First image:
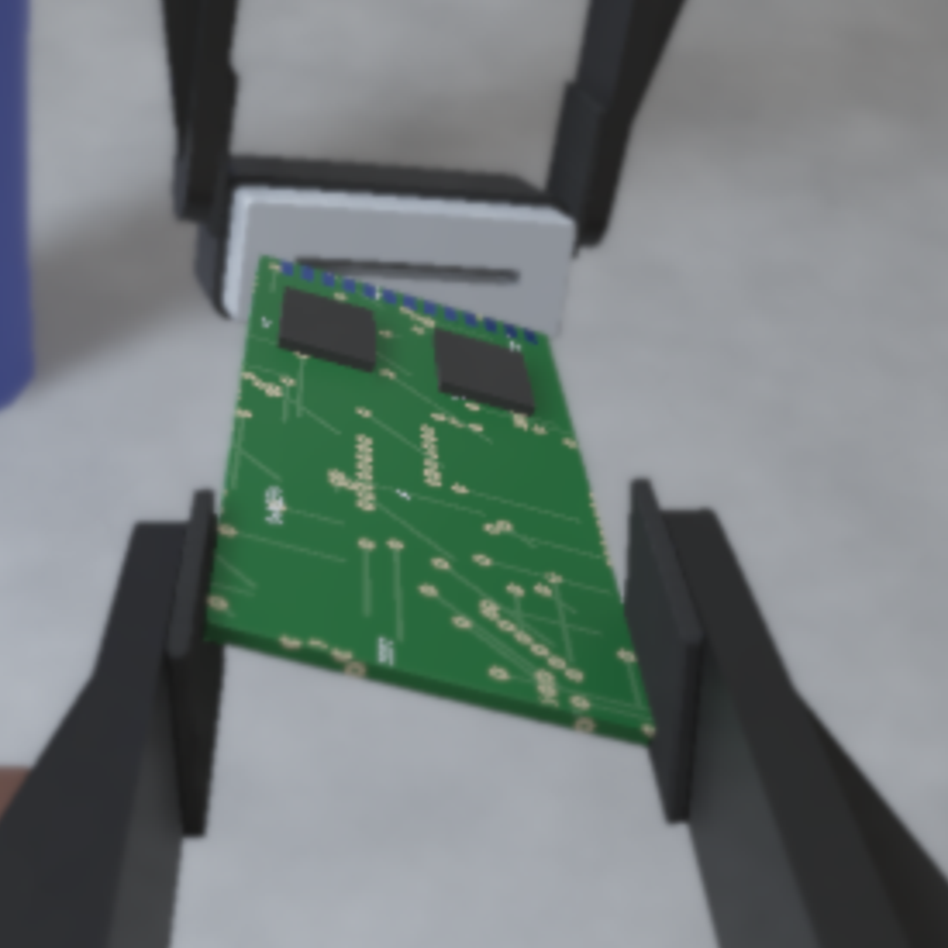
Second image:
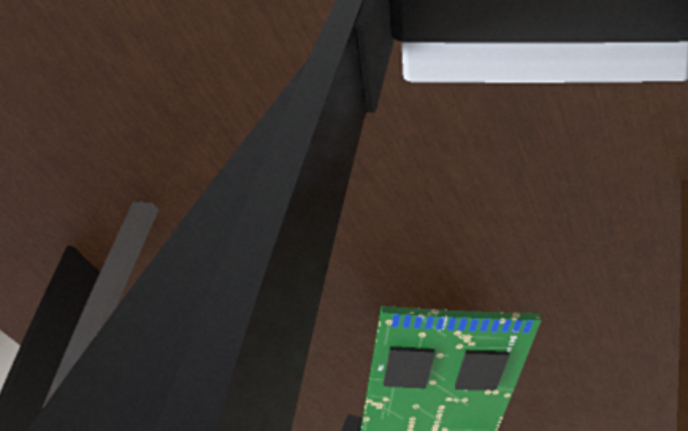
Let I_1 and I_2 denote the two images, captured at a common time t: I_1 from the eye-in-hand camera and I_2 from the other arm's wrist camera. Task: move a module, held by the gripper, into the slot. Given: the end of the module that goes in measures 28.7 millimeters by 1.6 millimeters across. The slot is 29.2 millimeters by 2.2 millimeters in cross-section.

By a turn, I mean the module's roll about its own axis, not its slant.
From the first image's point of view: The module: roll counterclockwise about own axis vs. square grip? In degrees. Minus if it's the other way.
-18
